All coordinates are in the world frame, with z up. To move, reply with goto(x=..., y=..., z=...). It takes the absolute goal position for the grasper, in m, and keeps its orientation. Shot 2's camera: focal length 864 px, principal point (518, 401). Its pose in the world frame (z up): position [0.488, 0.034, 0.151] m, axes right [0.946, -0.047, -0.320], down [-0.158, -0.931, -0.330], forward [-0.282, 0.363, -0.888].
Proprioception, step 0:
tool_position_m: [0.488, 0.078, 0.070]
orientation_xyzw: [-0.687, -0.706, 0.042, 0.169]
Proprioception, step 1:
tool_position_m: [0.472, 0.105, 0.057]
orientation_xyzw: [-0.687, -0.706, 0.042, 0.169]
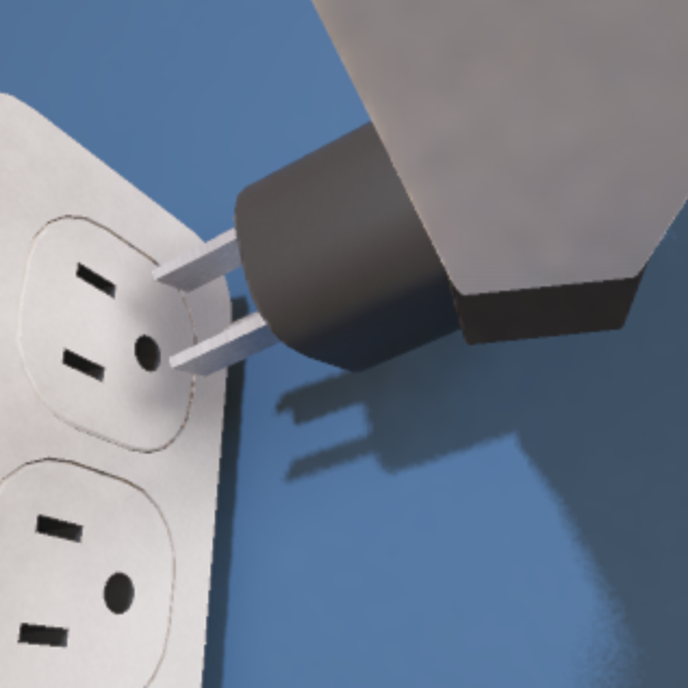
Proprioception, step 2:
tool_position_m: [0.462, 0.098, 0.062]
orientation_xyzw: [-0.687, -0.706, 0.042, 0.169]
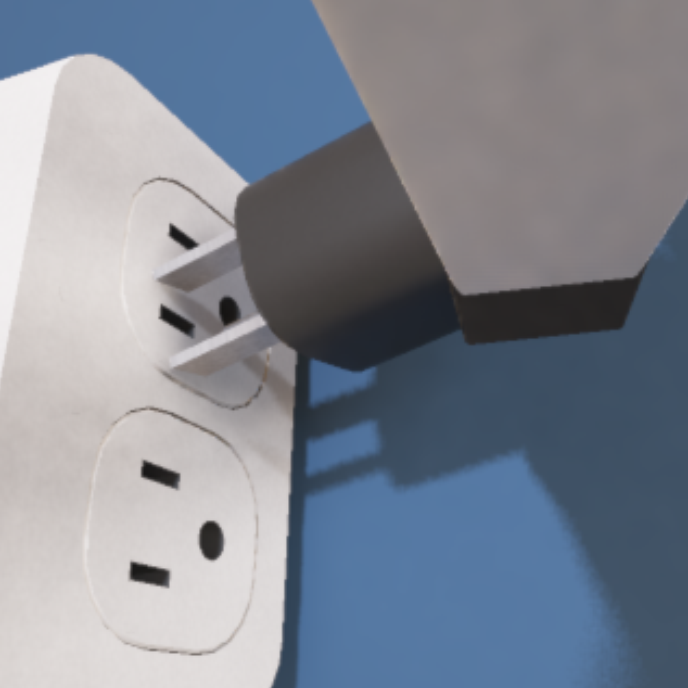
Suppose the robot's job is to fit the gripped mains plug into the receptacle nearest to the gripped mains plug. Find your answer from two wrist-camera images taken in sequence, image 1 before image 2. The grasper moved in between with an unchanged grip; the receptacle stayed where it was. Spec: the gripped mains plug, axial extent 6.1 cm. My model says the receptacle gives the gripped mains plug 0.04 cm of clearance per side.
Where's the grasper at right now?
[0.462, 0.098, 0.062]
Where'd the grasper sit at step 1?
[0.472, 0.105, 0.057]
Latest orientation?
[-0.687, -0.706, 0.042, 0.169]
